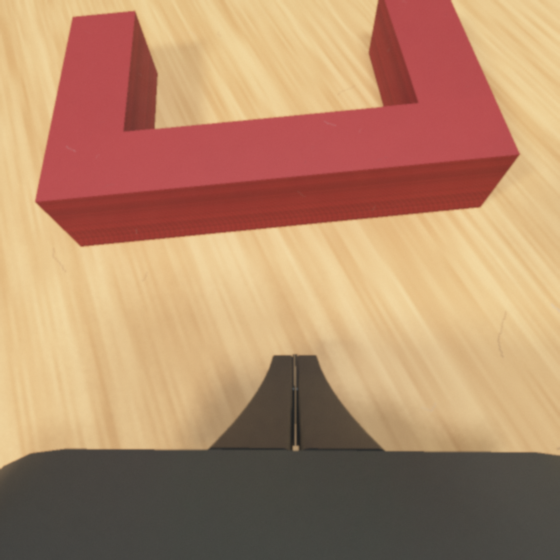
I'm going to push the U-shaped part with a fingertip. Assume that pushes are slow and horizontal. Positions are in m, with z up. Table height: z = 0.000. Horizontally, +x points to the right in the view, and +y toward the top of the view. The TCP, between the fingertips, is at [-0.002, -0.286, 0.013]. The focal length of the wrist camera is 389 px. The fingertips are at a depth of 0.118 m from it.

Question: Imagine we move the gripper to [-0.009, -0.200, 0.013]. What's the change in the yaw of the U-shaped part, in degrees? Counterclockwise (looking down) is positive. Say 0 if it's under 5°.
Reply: 0

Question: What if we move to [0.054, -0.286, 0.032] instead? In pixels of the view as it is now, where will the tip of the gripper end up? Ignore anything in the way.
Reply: [515, 365]

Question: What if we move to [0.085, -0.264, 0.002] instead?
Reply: [548, 319]
